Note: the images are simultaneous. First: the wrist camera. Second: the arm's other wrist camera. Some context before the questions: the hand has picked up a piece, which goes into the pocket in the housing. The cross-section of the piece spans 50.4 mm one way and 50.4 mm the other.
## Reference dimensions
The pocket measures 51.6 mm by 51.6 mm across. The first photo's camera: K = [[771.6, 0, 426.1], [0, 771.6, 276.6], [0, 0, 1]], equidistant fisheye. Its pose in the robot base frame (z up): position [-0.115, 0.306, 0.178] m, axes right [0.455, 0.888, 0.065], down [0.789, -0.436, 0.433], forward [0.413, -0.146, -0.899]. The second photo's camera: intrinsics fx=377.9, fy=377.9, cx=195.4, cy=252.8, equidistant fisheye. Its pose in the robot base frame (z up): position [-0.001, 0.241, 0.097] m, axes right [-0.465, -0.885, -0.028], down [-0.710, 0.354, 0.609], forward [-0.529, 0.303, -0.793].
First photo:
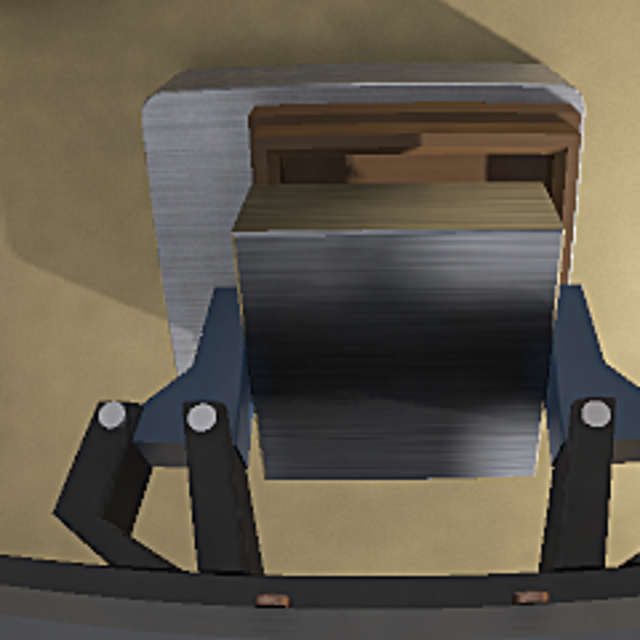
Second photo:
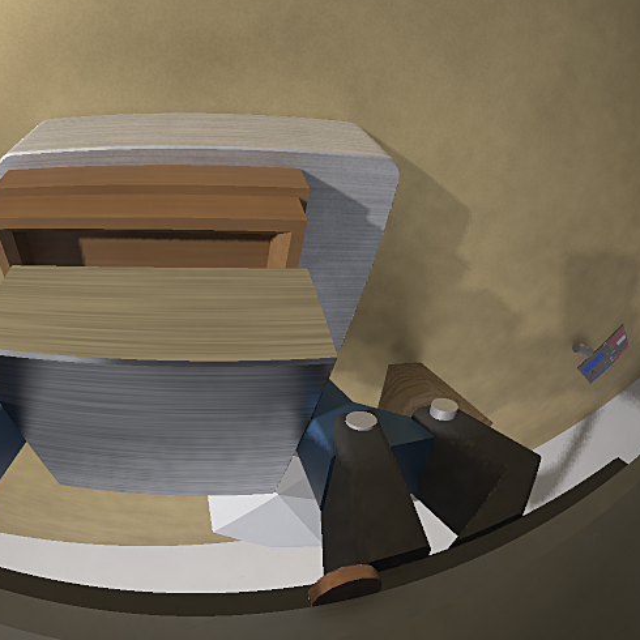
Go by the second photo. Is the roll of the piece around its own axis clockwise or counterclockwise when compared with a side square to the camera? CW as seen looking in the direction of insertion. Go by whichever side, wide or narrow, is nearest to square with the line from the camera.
Counterclockwise

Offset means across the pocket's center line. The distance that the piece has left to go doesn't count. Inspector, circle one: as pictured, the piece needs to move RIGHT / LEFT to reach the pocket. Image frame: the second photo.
Left

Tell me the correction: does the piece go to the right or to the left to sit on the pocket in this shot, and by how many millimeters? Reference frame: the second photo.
To the left, 4 millimeters

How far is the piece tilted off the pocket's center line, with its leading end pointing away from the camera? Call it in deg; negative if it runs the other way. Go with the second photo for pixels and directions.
3

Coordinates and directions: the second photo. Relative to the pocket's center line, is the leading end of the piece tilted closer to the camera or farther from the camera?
Farther

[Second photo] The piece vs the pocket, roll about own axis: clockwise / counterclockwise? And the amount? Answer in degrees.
0°

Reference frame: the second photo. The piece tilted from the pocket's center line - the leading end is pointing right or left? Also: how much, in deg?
Left, 1°

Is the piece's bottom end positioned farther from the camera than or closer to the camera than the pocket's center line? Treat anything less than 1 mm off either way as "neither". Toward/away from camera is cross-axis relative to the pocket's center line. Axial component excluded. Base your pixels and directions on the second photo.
Closer
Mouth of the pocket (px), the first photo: [417, 284]
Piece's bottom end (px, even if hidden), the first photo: [397, 308]
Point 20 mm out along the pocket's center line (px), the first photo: [424, 335]
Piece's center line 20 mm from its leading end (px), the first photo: [399, 370]
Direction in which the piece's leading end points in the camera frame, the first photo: [-0.05, -0.48, 0.88]
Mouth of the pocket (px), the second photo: [147, 333]
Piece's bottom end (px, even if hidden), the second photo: [162, 363]
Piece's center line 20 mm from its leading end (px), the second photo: [154, 450]
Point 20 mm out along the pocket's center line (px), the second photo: [135, 411]
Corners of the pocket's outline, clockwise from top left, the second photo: [7, 237], [279, 240], [250, 394], [67, 386]
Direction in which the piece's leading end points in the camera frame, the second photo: [0.01, -0.57, 0.82]
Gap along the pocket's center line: 9 mm
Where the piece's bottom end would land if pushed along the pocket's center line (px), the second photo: [165, 331]
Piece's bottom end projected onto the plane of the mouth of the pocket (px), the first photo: [396, 287]

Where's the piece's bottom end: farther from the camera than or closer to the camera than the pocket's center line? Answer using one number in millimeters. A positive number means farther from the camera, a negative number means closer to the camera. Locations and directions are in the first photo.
0

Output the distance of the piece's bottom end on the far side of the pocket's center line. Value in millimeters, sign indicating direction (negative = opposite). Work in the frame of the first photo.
0
